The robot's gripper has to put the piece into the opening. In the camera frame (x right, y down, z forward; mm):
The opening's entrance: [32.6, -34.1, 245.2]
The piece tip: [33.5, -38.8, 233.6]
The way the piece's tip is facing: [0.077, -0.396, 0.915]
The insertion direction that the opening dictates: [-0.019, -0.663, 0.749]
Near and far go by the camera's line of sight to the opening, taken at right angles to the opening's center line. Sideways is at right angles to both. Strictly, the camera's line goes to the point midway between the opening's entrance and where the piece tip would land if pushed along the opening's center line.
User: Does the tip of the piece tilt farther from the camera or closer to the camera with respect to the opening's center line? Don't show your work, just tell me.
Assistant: farther
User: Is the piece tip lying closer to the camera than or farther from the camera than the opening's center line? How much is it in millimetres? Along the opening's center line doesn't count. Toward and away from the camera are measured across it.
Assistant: closer, 10.6 mm
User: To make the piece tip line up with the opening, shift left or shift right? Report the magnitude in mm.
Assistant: left, 3.8 mm
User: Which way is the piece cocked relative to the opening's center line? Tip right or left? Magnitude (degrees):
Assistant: 0°
